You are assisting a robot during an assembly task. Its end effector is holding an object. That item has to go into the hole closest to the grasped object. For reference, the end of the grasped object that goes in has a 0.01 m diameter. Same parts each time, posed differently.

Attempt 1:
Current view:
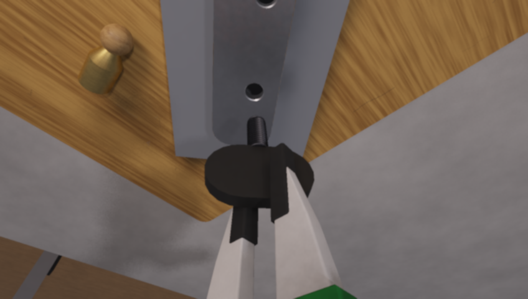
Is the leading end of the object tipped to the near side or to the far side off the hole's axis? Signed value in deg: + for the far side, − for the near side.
2

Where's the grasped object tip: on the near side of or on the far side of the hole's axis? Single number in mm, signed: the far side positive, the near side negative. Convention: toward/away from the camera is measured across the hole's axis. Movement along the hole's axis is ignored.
1

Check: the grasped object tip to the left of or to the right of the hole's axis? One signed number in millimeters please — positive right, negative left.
2

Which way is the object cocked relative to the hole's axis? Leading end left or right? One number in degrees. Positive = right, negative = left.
-3

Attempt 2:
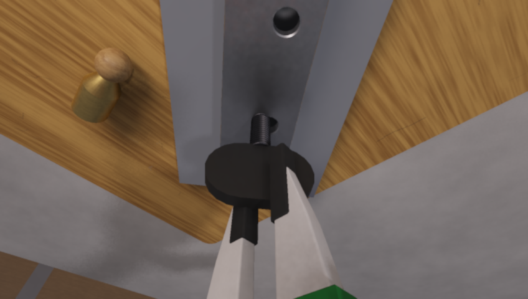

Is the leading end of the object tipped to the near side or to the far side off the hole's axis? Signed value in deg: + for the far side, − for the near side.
1

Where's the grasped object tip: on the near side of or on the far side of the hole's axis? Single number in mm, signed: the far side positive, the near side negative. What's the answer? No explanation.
-5

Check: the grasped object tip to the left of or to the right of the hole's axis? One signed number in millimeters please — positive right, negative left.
-4

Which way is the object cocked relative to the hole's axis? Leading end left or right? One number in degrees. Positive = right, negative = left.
-2

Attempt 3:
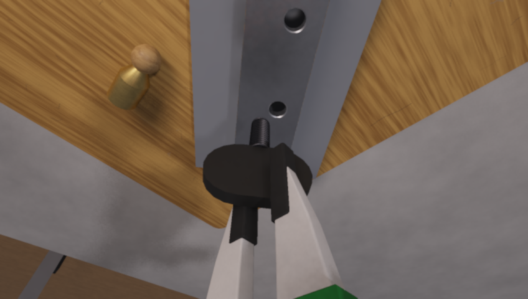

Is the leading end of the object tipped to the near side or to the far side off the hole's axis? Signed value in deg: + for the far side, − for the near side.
4

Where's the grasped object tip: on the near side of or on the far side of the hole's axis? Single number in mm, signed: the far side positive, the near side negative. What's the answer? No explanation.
-9

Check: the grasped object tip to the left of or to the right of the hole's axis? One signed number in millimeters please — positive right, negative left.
-10

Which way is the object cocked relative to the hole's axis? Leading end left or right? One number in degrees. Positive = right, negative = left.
1

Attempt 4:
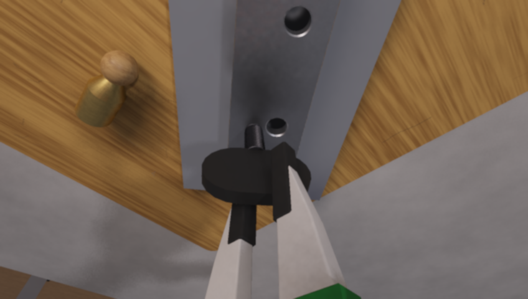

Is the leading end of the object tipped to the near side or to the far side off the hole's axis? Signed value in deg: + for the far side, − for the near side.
9

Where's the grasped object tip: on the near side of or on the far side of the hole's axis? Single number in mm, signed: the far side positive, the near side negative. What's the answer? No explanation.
2

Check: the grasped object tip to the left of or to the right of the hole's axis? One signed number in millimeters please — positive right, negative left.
-12

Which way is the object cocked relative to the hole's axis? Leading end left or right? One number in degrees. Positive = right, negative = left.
-4
